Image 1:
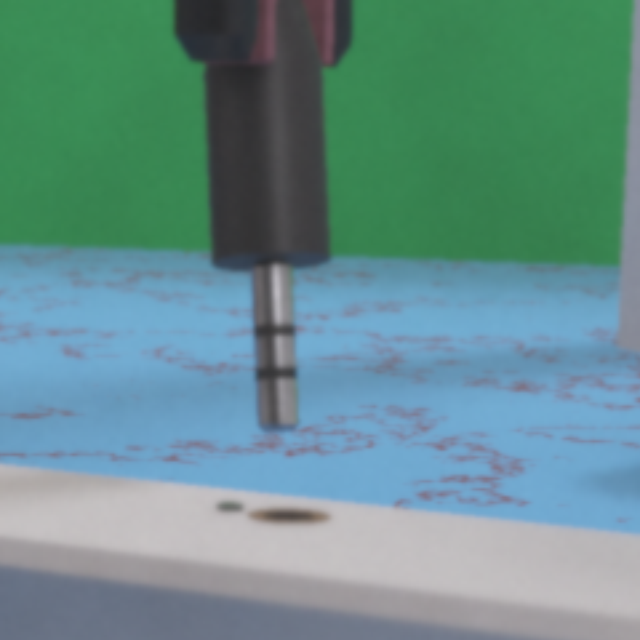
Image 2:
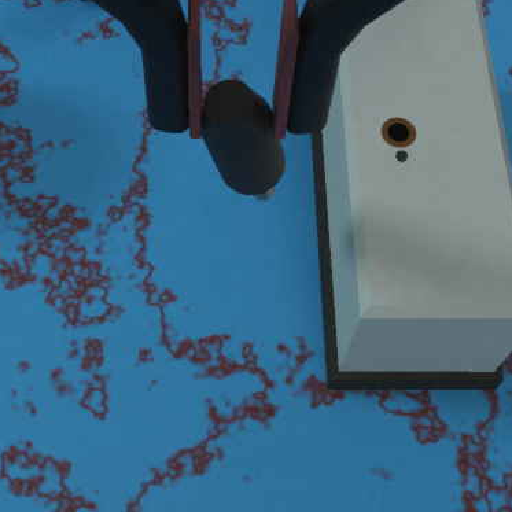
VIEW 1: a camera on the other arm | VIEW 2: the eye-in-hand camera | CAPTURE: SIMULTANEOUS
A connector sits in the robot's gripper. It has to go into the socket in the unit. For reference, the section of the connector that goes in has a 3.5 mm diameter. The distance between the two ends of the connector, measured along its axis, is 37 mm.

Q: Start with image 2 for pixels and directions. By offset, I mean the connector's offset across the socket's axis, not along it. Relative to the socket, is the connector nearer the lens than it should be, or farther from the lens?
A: Nearer

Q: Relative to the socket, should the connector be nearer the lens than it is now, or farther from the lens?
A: Farther

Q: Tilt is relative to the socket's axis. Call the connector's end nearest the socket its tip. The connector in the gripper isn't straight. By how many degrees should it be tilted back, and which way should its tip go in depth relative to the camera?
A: 12°, tip toward the camera

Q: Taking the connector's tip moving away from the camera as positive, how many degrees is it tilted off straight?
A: 12°

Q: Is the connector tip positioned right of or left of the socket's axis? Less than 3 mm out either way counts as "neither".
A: left

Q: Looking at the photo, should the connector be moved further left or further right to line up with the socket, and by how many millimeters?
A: Further right, 19.3 mm

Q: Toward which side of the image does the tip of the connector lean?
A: Right

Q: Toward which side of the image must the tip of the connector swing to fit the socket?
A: Left
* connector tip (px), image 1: (278, 431)
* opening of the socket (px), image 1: (289, 516)
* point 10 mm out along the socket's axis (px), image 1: (293, 374)
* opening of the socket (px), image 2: (398, 132)
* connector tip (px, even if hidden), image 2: (263, 191)
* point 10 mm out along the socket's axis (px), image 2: (409, 100)
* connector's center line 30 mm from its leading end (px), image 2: (236, 122)
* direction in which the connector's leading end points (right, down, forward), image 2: [0.17, 0.37, 0.91]
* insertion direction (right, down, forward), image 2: [0.00, 0.52, 0.85]
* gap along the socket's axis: 2.1 mm
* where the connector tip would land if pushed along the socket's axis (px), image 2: (262, 197)
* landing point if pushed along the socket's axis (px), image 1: (277, 457)
